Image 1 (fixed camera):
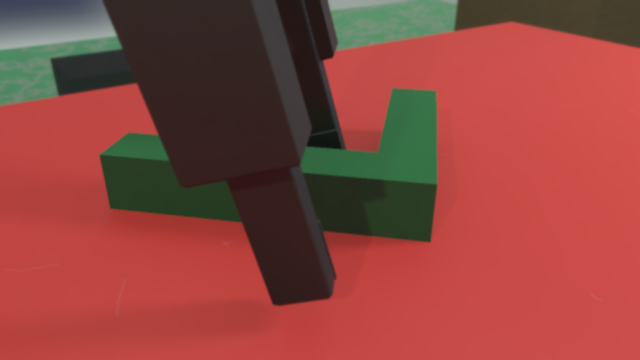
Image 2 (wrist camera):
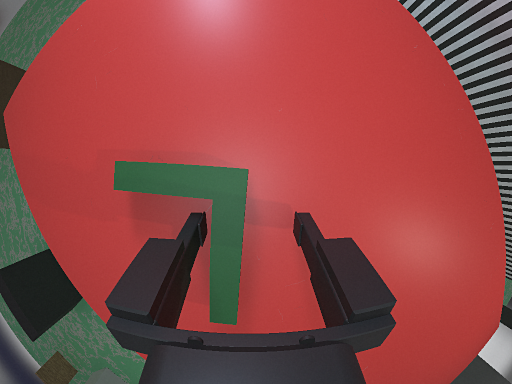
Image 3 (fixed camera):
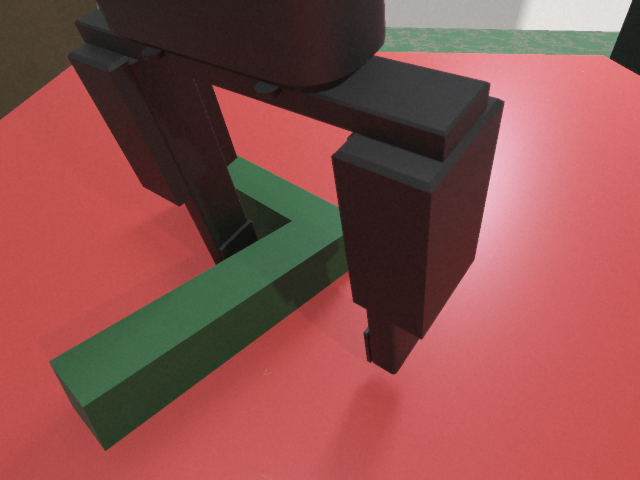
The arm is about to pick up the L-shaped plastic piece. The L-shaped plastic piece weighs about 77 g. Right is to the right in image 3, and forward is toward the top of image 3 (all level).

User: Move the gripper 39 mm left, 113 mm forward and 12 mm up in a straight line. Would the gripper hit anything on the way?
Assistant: Yes.
